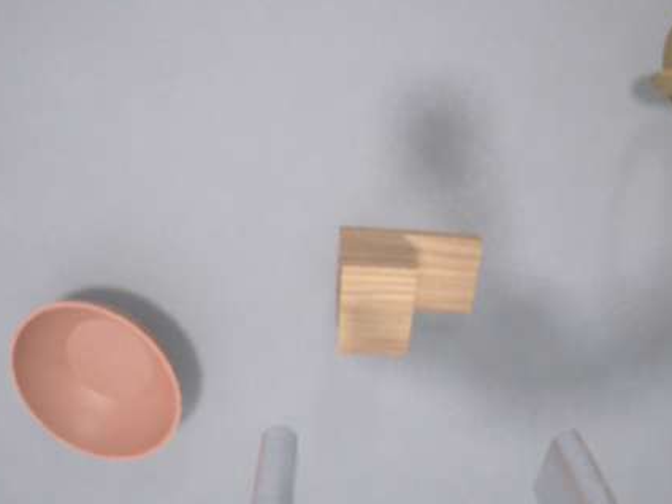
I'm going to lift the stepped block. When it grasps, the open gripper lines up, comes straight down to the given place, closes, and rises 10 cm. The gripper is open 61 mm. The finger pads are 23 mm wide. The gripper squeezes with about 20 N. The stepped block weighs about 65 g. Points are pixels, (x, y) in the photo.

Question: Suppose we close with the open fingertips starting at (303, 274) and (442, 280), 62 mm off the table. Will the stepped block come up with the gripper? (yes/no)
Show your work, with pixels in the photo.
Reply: Way in: clear.
Between the pads: nothing. They close 3 mm short of it.
Answer: no
